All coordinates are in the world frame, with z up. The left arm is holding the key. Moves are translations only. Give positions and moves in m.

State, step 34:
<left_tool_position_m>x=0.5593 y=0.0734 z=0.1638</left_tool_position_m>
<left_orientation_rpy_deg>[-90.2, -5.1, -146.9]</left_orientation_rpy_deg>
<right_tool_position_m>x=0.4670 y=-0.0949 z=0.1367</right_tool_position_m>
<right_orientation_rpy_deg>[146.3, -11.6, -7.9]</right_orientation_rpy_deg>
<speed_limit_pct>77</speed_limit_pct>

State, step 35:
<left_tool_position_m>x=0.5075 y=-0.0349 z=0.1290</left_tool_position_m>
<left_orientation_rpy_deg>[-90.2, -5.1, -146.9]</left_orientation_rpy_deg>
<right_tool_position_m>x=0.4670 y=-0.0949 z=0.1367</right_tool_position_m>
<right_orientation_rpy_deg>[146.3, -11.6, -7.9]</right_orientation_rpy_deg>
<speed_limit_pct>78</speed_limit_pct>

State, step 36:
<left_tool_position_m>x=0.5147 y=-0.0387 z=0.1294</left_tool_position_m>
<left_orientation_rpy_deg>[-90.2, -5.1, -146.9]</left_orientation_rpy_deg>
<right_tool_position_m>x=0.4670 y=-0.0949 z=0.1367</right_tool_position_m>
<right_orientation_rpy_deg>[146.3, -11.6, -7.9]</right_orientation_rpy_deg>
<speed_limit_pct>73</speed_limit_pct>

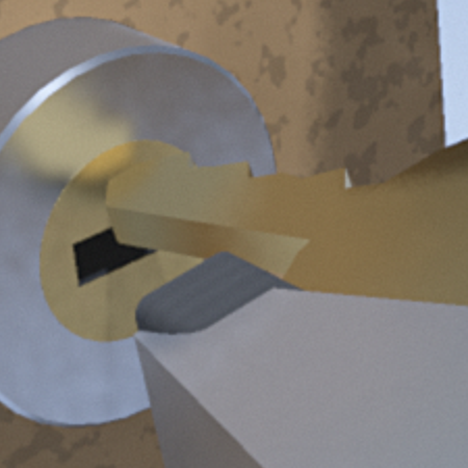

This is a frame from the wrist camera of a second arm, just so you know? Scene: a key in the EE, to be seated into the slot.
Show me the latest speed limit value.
73%
